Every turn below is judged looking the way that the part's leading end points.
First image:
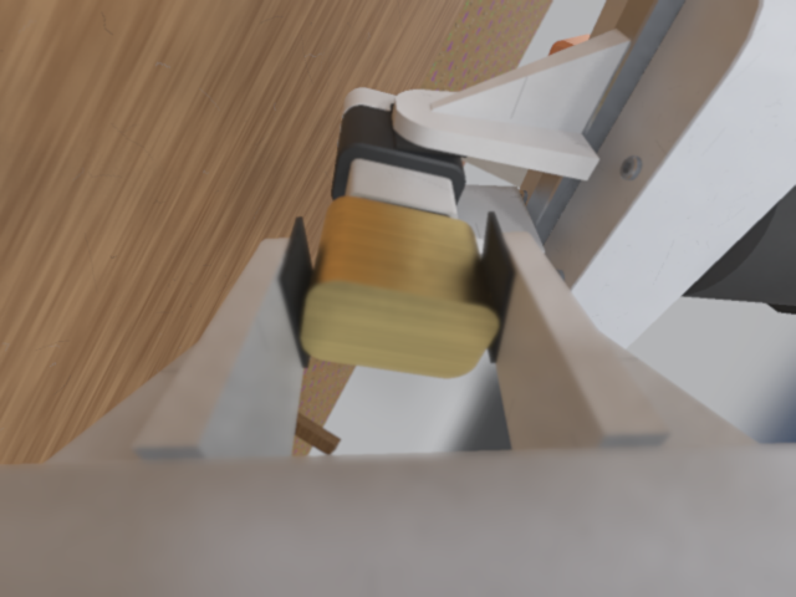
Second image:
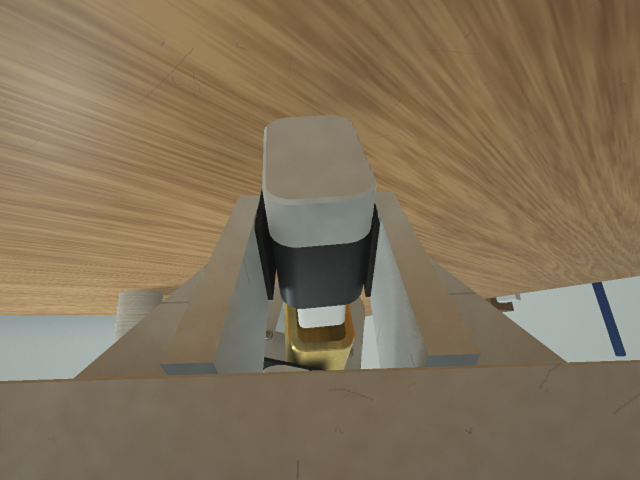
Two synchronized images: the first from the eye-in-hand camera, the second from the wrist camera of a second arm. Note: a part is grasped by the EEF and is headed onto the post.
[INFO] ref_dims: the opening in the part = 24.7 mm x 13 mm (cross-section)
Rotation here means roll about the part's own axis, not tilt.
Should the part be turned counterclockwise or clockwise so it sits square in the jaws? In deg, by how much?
counterclockwise, 16 degrees
